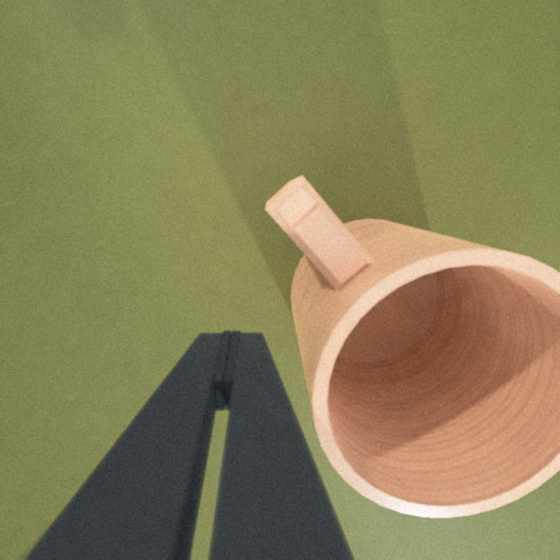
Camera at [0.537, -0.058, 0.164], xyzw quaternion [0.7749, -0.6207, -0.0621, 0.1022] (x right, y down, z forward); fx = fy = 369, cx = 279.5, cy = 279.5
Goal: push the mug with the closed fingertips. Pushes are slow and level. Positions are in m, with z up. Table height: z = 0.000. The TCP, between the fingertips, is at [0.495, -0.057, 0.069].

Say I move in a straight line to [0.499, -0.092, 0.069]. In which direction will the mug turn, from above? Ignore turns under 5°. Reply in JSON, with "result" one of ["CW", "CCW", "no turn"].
{"result": "no turn"}

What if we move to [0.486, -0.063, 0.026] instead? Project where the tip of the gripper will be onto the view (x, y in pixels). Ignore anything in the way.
[254, 324]

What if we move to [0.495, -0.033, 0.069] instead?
[144, 327]
